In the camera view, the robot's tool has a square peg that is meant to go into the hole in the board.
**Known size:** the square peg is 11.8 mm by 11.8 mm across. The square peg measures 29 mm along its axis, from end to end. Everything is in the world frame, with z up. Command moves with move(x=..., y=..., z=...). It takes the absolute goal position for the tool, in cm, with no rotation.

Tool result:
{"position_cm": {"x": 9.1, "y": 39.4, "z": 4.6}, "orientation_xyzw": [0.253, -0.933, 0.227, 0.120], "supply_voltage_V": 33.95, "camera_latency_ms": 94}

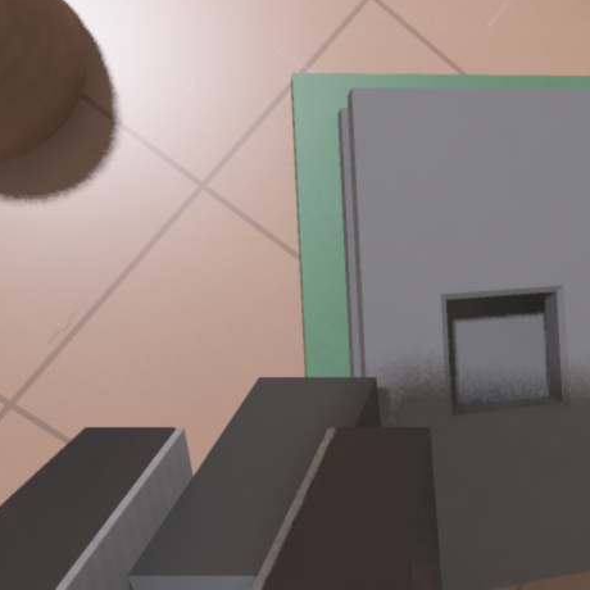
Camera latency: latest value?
94 ms
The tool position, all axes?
{"x": 9.1, "y": 39.4, "z": 4.6}
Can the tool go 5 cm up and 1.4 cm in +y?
move(x=9.1, y=40.8, z=9.6)
